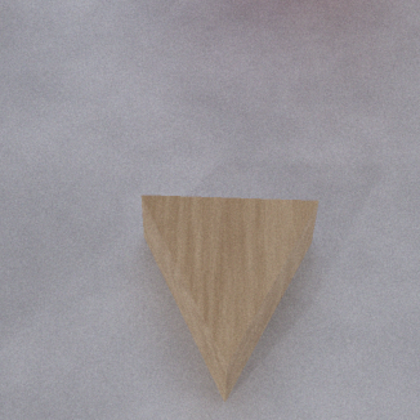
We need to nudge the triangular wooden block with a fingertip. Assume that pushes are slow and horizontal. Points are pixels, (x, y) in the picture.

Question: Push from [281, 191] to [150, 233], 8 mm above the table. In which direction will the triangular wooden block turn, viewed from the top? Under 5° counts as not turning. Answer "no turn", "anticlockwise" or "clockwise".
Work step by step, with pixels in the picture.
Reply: In the picture, it goes mostly left.
The center of mass is at [227, 268].
The push's line passes above the center of mass.
Pushing left, above the center of mass, turns it counterclockwise.
Answer: anticlockwise
